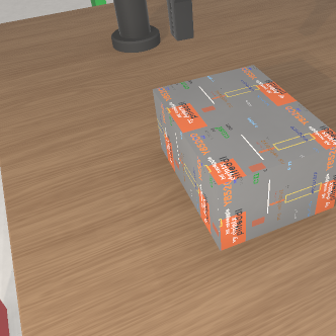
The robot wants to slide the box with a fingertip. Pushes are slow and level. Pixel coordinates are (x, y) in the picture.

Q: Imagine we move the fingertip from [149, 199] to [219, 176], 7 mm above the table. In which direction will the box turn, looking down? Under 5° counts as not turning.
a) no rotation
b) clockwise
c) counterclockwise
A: a
